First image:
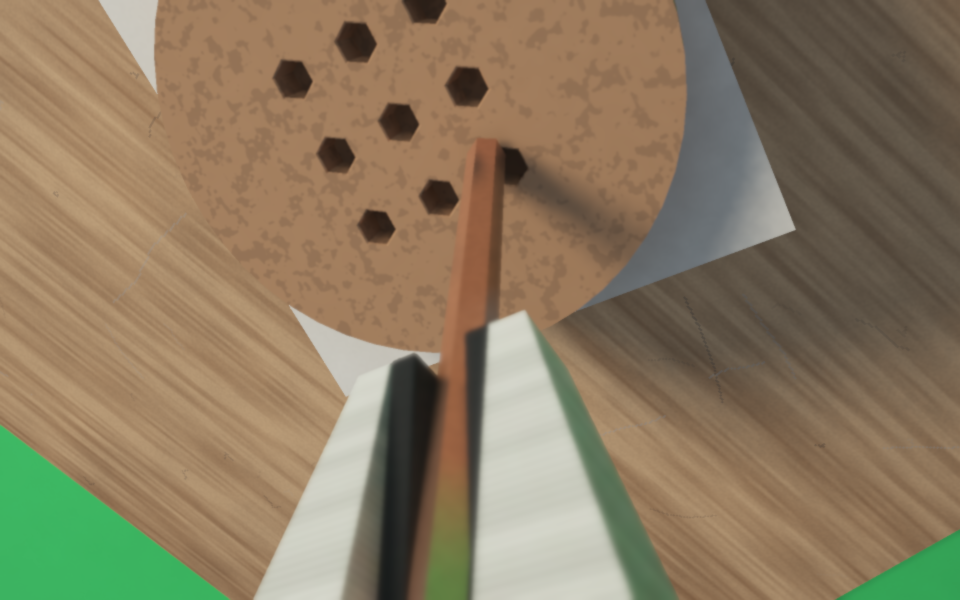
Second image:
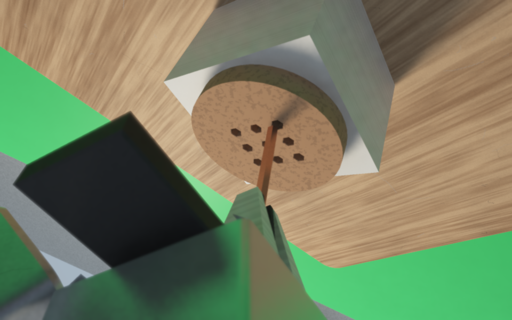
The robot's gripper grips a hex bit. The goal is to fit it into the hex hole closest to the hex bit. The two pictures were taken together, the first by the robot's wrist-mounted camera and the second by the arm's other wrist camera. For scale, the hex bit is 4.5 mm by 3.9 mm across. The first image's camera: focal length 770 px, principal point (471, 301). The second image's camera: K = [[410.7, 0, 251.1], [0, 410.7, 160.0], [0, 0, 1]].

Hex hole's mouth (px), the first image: (506, 167)
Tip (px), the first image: (486, 152)
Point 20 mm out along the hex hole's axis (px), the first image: (468, 220)
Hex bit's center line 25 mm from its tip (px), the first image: (476, 268)
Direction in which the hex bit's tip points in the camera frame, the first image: [0.05, -0.59, 0.81]
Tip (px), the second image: (272, 129)
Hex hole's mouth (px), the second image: (277, 124)
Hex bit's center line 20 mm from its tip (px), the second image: (266, 162)
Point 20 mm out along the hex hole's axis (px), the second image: (261, 163)
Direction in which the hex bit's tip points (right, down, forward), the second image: [0.15, -0.66, 0.74]
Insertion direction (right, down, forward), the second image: [0.32, -0.75, 0.58]
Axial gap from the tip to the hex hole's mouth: 1 mm
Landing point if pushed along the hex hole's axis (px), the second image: (273, 128)
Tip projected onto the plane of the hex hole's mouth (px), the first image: (487, 151)
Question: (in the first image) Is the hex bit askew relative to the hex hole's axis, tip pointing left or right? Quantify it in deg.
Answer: 10 degrees left
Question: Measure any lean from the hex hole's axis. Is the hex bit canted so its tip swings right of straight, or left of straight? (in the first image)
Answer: Left
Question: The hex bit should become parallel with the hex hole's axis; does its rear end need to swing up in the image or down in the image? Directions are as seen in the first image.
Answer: Up
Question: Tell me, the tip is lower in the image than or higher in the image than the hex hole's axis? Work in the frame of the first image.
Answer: Higher
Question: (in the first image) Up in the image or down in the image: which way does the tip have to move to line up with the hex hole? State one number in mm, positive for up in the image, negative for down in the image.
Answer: -2
